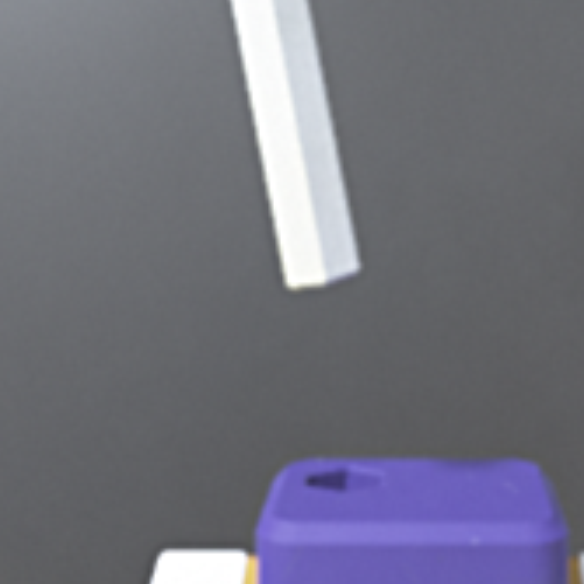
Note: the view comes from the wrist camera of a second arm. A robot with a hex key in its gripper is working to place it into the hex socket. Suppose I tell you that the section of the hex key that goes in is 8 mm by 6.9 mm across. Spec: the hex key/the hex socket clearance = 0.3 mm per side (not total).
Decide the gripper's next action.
Tilt the hex key's rear end 12° right, pivoting on its leading end. Turn it 6° clockwise, as seen from its rear end. Shift the hex key 2.2 mm right and 7.2 mm to the far side. Then push it straight in.
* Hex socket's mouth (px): x=345, y=478
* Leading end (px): x=323, y=279
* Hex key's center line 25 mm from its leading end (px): x=275, y=28
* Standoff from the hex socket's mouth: 20.8 mm
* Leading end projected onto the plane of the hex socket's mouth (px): x=322, y=500
